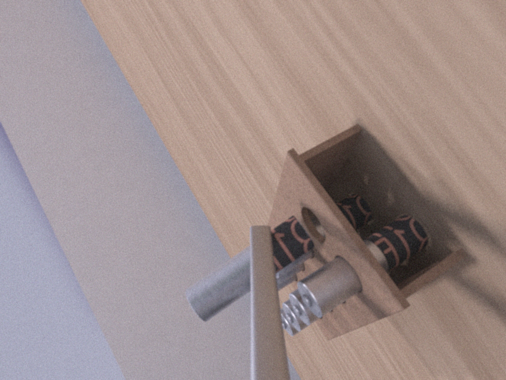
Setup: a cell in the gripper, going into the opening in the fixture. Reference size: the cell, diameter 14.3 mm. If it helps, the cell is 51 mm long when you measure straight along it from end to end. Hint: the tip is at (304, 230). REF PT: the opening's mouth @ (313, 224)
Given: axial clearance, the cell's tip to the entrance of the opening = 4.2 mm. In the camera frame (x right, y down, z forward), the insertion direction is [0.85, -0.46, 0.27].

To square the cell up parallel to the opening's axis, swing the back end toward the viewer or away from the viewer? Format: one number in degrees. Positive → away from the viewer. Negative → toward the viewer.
-16
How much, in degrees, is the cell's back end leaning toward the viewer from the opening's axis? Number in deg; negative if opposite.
-16
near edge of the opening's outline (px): (319, 221)
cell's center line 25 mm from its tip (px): (250, 268)
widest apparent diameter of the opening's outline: 41 px
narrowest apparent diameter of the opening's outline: 14 px
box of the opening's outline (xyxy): [301, 206, 325, 242]
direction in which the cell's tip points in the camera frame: [0.82, -0.57, 0.00]
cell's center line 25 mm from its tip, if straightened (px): (248, 263)
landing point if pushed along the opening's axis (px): (313, 225)
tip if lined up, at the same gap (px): (304, 230)
